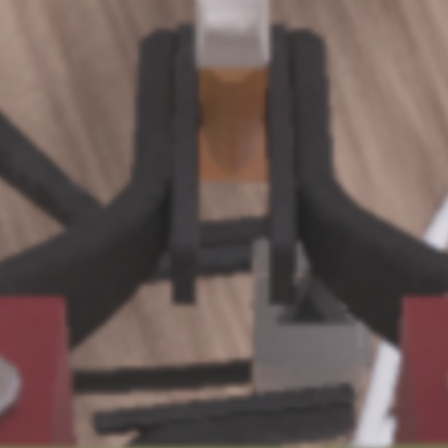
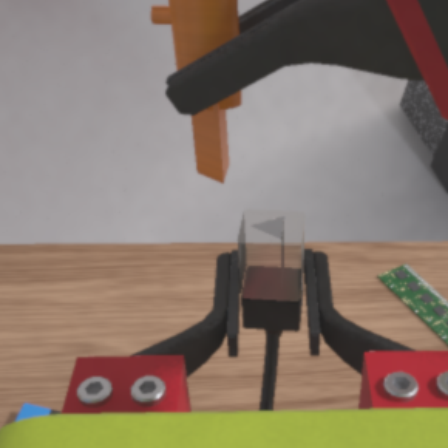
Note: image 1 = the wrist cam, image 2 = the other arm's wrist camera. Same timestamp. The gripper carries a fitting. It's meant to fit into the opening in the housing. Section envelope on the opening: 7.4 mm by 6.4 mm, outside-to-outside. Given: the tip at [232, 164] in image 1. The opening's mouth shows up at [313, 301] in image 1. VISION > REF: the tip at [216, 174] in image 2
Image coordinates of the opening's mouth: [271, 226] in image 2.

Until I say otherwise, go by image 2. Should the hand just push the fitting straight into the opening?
Not yet. Move the fitting 9.7 mm right and 6.3 mm away from the camera. Then slide it straight in.
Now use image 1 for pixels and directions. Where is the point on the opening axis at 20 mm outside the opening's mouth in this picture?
[323, 248]
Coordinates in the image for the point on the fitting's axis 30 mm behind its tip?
[232, 39]
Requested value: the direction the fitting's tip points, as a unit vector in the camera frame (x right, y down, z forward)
[-0.01, 0.30, 0.95]
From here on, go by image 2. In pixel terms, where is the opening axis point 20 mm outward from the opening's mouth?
[270, 135]
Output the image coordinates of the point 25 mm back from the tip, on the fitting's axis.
[205, 29]
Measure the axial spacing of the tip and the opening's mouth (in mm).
16.5 mm
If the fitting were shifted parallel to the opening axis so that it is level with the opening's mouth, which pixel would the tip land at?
[222, 248]
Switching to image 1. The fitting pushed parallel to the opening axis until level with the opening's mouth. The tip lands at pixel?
[232, 215]
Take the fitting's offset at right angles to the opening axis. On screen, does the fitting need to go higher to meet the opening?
No
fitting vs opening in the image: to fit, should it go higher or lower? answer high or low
low
